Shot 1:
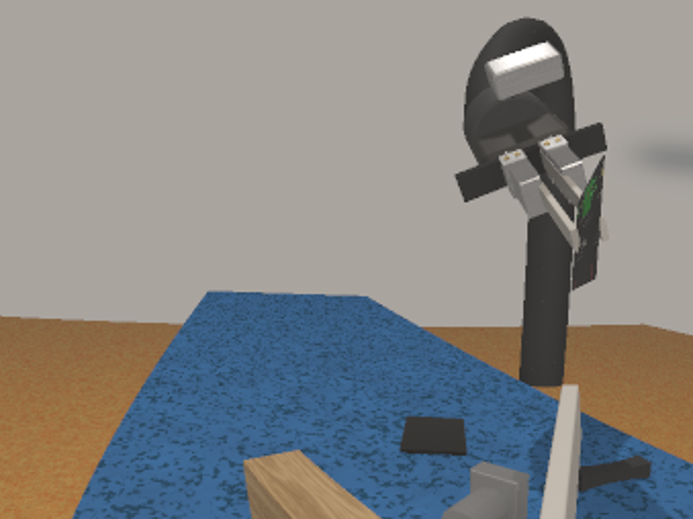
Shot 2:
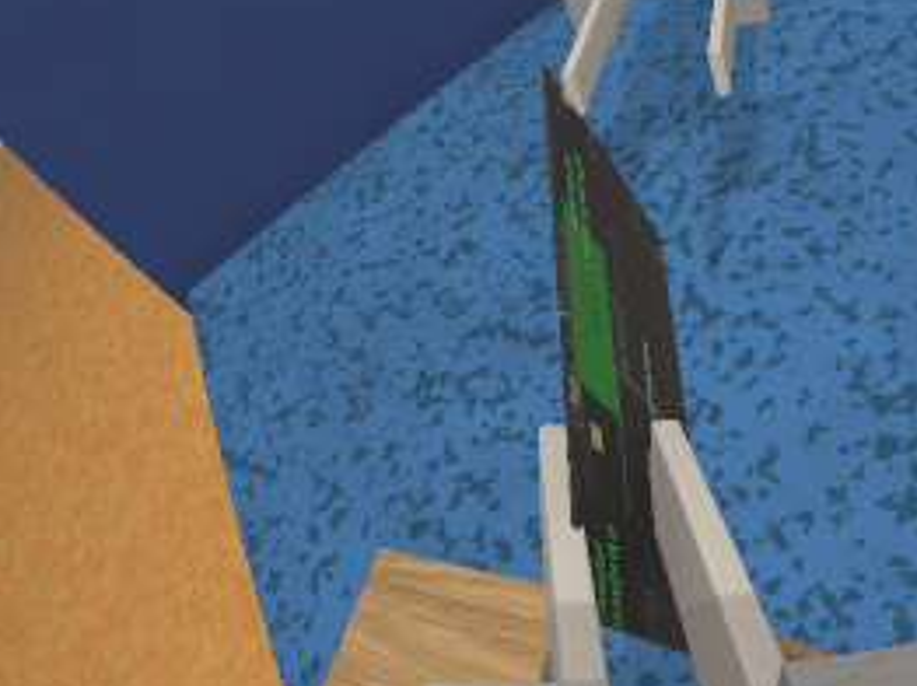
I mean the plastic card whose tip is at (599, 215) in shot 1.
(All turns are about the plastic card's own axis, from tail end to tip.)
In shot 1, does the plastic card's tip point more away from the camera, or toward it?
toward
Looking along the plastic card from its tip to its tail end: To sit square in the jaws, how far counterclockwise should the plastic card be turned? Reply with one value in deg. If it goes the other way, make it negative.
27.0
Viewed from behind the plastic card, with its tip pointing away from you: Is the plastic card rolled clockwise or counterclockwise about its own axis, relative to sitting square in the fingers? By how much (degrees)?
counterclockwise, 27.0°
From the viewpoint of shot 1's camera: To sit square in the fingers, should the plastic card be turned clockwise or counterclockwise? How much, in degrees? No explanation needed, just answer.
counterclockwise, 27.0°
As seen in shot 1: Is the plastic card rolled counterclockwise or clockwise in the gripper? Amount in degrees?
clockwise, 27.0°
